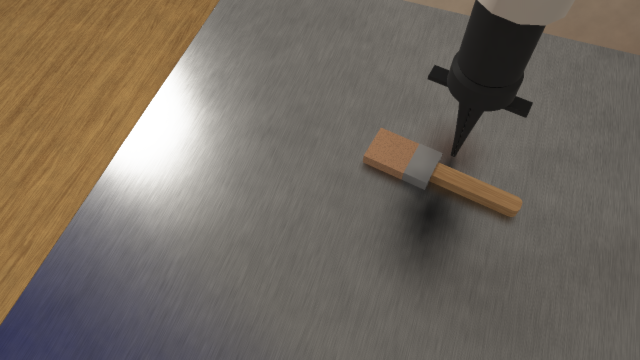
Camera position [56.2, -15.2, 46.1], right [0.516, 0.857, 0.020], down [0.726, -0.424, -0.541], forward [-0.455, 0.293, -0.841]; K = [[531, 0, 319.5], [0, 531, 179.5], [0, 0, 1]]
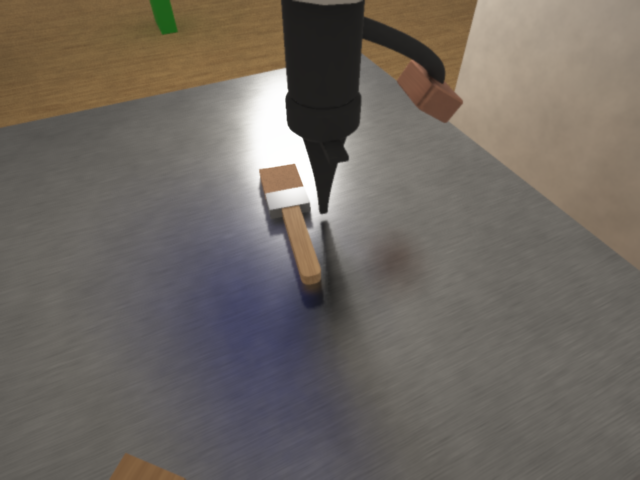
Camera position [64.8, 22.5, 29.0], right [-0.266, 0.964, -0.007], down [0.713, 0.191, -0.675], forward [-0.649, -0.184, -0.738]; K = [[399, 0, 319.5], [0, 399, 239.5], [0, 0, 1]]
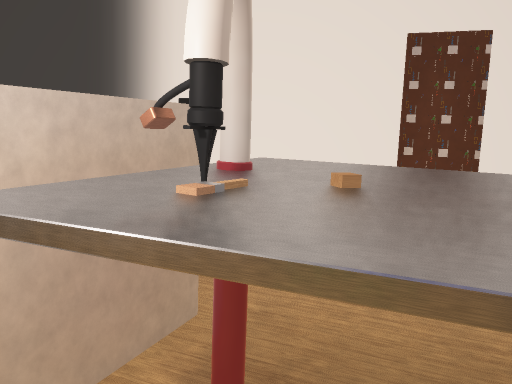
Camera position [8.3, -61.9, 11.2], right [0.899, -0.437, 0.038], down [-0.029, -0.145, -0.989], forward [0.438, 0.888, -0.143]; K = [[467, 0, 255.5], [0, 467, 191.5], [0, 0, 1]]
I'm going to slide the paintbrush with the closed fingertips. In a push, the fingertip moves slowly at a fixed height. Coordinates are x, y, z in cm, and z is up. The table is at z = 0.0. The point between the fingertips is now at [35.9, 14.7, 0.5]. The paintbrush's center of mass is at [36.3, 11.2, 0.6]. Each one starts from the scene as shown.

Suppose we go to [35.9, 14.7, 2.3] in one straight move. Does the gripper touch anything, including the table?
No.

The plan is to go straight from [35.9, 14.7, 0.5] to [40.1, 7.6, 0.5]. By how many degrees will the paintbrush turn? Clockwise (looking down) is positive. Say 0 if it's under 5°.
46

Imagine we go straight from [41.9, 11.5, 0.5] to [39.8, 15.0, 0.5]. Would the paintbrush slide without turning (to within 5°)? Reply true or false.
false

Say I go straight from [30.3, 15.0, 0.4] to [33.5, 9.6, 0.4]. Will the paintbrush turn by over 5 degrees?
Yes.

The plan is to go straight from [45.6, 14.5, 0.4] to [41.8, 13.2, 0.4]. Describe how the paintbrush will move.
It slides along with almost no turn.

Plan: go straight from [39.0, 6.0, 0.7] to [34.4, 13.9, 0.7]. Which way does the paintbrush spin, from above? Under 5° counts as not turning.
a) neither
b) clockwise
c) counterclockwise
b

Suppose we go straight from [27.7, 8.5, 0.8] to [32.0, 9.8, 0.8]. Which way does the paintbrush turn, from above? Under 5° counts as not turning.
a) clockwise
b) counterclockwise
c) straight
c

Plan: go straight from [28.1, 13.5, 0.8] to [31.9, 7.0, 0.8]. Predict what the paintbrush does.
It slides, and turns counterclockwise by about 20° (seen from above).

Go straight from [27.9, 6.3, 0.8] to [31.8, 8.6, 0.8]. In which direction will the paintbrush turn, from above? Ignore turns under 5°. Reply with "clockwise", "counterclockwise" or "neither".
neither
